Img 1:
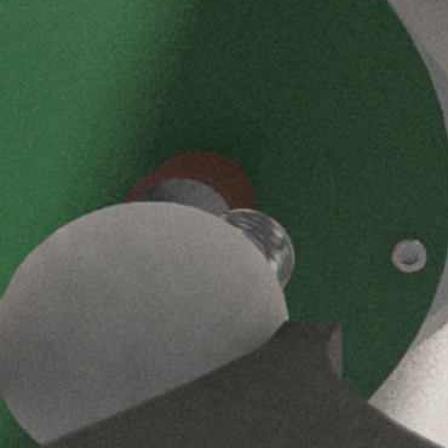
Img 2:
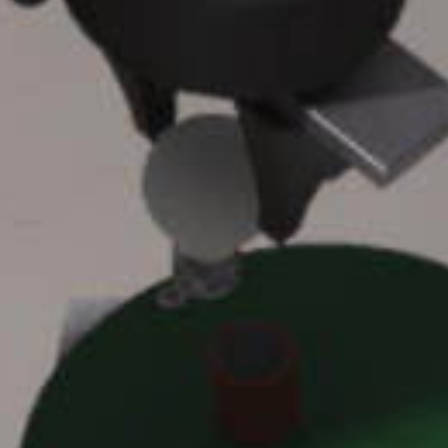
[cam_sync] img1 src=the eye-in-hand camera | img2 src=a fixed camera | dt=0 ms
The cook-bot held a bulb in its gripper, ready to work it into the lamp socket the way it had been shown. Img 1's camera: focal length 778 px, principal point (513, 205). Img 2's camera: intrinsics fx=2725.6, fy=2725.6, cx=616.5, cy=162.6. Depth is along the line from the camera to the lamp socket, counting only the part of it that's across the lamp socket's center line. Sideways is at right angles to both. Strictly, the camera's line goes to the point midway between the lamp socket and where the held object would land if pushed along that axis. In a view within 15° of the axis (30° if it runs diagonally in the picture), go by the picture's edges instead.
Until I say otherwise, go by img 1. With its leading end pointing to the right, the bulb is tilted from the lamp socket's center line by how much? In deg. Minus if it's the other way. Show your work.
Leading end at (247, 254)
30 mm back along its center line: (153, 331)
If it were straight, that would be at (214, 333)
The difference has a component of 53.6 px to the left
At about 9.96 px/mm, that's 53.6 / 9.96 = 5.4 mm
Its rear end leans asin(5.4 / 30) = 10° that way, so its leading end points to the right
Answer: 10
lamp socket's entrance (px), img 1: (181, 226)
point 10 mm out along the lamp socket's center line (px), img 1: (168, 243)
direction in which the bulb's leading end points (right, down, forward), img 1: [-0.01, -0.21, 0.98]
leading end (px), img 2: (205, 272)
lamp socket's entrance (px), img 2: (250, 352)
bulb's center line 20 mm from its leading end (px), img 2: (209, 214)
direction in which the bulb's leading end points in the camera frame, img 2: [-0.16, 0.61, 0.78]
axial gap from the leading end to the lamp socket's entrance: 15.6 mm
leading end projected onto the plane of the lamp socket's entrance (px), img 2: (212, 324)
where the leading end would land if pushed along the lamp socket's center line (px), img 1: (258, 227)
